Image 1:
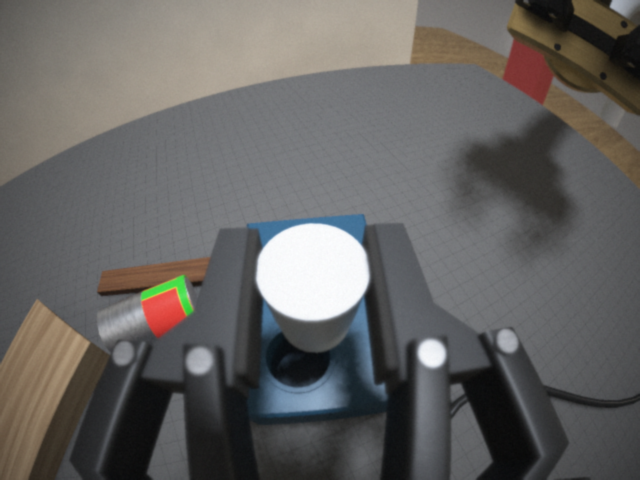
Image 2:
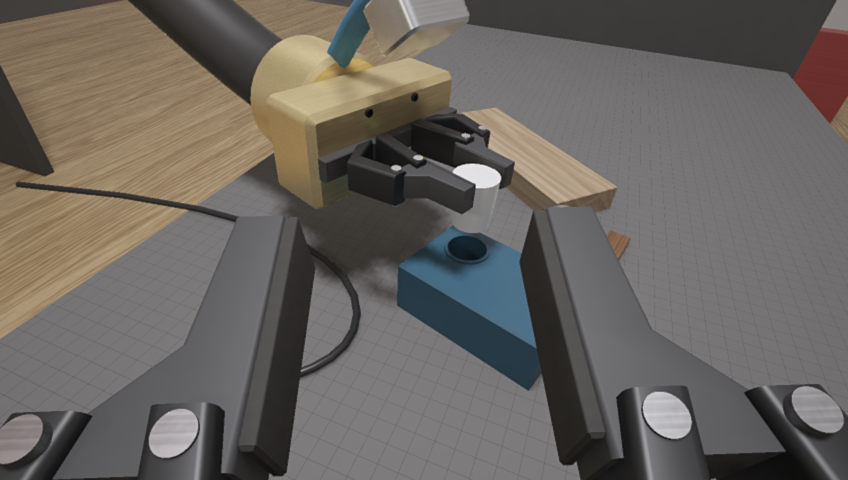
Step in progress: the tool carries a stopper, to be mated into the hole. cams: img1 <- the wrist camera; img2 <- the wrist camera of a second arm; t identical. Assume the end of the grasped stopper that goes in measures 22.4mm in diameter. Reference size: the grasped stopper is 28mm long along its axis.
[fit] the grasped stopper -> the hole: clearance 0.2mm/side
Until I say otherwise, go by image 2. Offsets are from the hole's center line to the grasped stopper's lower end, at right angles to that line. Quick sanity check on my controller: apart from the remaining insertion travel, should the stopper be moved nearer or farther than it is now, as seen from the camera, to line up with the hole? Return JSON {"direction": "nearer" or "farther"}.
{"direction": "farther"}
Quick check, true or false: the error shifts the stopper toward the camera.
True
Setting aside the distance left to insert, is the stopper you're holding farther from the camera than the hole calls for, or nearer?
Nearer
